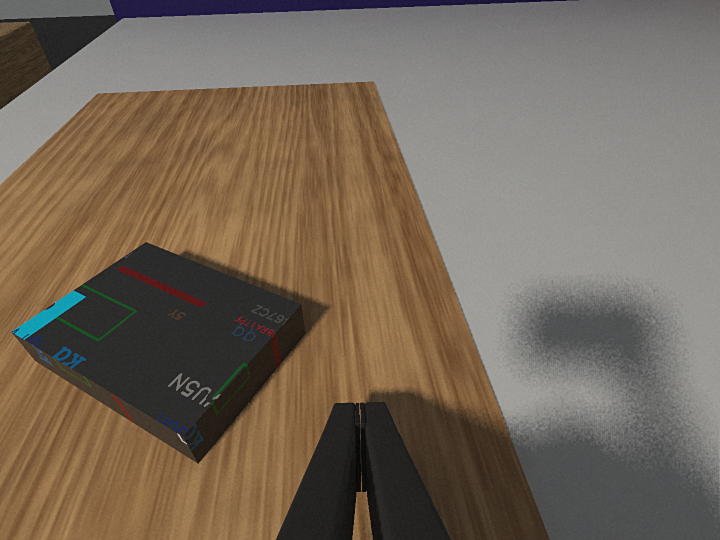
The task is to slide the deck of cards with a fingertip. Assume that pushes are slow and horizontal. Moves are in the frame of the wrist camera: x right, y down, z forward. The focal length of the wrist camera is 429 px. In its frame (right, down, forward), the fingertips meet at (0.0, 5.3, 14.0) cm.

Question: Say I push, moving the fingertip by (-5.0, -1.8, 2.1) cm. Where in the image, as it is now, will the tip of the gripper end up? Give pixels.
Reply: (228, 364)

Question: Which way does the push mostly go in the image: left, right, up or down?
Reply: left

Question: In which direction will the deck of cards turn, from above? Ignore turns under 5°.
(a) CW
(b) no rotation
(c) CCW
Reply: b
